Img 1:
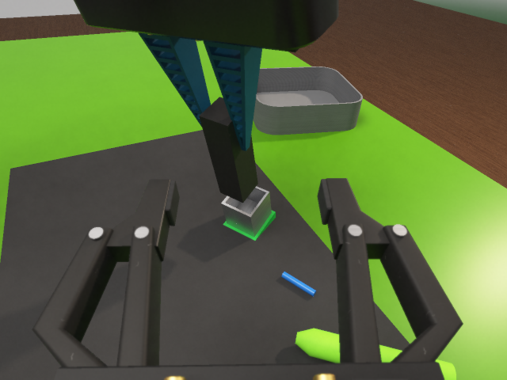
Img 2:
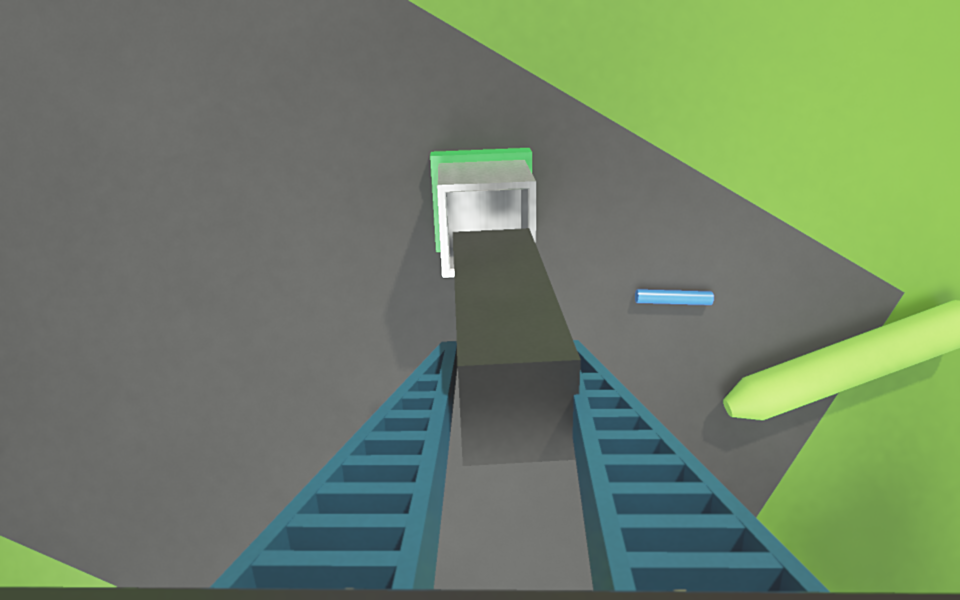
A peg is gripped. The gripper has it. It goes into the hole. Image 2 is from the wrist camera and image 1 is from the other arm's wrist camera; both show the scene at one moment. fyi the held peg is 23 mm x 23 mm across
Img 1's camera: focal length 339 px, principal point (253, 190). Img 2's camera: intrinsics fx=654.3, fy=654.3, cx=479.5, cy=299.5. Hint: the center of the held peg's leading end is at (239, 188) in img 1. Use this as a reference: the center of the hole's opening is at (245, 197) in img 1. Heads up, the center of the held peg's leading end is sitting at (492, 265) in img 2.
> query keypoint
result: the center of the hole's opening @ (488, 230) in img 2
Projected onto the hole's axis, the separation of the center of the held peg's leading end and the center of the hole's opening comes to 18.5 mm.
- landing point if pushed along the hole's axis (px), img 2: (488, 245)
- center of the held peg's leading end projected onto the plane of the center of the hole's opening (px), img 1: (242, 201)
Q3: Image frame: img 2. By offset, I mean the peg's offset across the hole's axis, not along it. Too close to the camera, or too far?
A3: Too far.
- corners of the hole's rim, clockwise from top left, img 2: (446, 192), (528, 189), (528, 265), (450, 269)
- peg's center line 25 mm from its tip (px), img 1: (235, 167)
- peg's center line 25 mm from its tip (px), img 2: (498, 299)
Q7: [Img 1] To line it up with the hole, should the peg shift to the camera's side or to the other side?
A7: the other side
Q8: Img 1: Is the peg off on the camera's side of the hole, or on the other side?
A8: the camera's side
